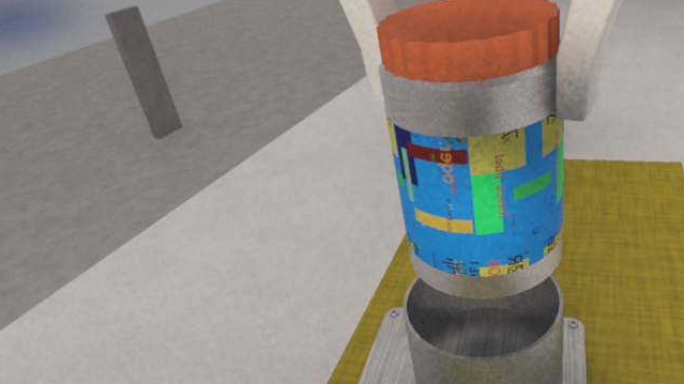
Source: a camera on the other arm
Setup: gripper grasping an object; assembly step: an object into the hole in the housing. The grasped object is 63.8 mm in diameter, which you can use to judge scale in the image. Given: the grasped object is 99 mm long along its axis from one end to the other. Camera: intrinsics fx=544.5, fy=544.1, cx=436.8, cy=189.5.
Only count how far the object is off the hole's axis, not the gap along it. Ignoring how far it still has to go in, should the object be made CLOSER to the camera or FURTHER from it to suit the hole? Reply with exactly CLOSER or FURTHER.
CLOSER

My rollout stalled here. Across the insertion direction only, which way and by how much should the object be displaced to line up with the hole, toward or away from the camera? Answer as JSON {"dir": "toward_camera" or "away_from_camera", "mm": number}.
{"dir": "toward_camera", "mm": 5.8}
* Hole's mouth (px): [481, 298]
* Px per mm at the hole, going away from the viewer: 1.6
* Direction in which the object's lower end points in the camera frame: [0.11, 0.85, 0.51]
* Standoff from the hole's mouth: 21.5 mm
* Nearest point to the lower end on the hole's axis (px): [478, 259]
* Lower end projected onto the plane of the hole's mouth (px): [488, 289]
